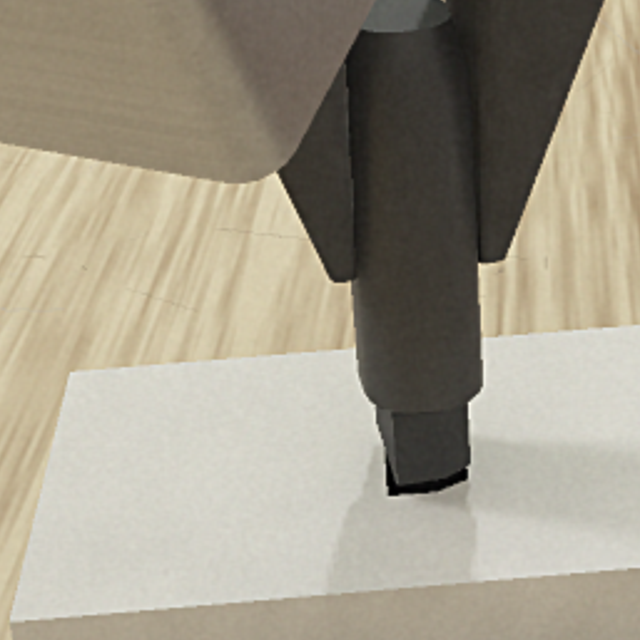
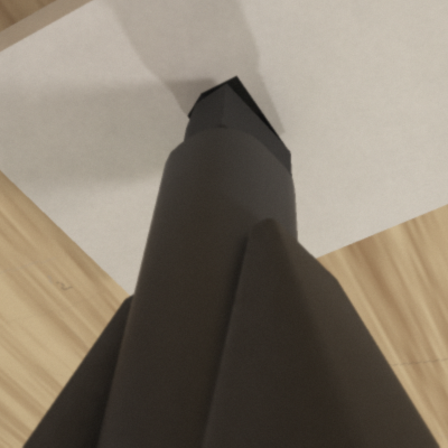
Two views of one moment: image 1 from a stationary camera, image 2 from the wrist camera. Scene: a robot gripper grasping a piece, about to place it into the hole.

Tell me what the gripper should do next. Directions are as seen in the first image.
Twist the piece 8° clockwise, as seen from its tail end. Then push it straight in.

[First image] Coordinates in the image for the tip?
x=424, y=449

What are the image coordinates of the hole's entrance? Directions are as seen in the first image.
x=425, y=459

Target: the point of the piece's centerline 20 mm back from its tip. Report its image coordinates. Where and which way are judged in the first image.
x=414, y=281

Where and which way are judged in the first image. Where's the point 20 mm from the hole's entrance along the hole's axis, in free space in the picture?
x=412, y=291

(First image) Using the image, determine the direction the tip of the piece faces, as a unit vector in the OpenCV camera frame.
[0.04, 0.90, 0.44]

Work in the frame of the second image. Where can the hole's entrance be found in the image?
x=235, y=128

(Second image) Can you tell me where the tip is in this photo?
x=234, y=133

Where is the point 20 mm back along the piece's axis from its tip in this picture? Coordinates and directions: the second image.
x=224, y=259

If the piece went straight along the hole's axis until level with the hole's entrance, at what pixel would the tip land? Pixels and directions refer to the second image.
x=234, y=127

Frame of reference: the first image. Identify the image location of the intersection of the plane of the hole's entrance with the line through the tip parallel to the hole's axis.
x=425, y=460
